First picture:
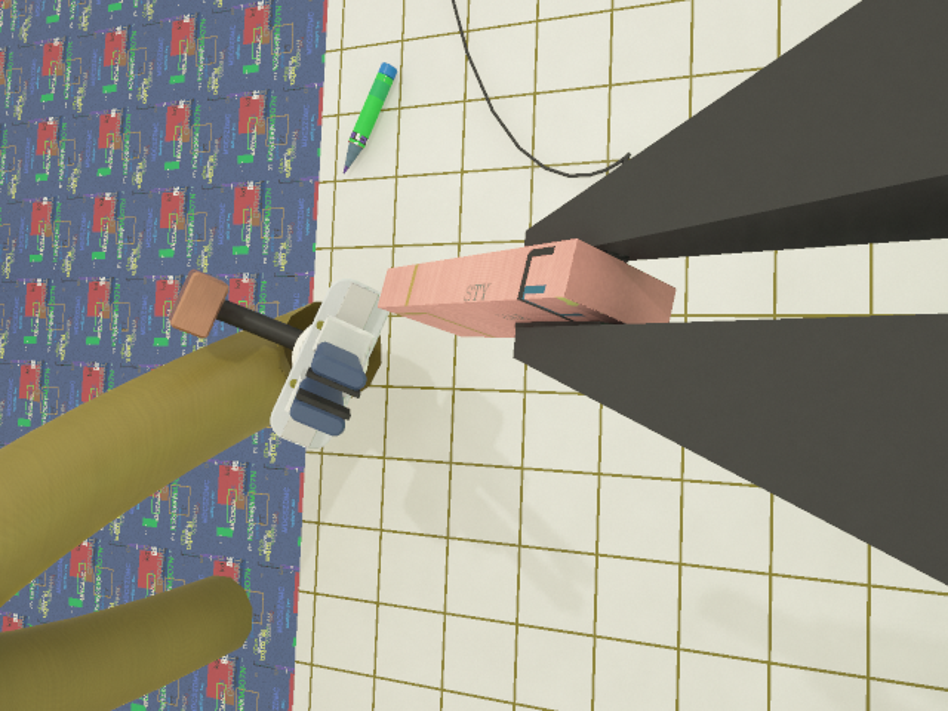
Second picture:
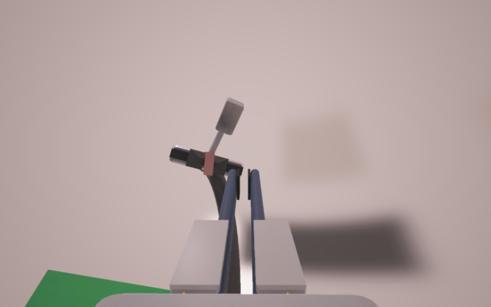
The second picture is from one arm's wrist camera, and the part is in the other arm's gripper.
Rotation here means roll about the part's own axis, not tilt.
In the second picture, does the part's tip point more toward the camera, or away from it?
toward
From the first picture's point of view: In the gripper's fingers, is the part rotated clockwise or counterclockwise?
clockwise
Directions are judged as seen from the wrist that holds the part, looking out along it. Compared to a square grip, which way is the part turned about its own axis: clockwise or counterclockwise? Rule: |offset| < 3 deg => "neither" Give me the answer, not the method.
clockwise
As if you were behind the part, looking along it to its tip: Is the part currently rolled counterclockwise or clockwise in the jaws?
clockwise
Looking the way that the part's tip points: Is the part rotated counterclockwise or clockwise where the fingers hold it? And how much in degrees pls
10 deg clockwise
